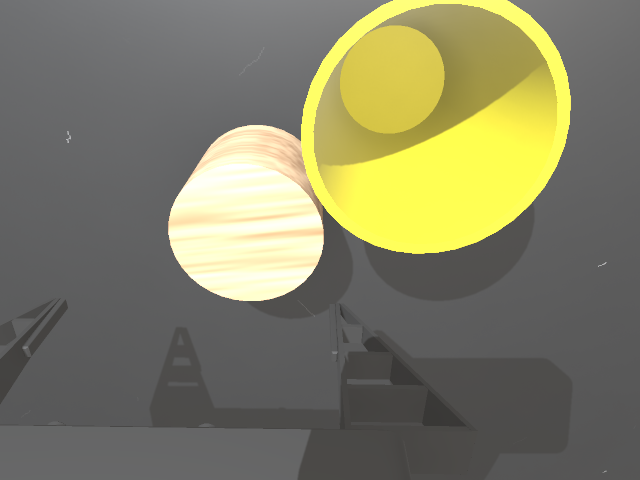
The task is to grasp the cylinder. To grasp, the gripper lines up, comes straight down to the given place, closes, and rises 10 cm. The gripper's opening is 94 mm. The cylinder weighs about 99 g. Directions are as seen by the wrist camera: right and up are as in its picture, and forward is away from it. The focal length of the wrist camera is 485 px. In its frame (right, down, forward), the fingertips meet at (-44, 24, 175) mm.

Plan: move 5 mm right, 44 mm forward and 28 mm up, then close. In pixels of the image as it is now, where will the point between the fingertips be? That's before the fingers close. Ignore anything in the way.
(233, 230)

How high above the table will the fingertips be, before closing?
32 mm

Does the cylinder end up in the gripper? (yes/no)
yes
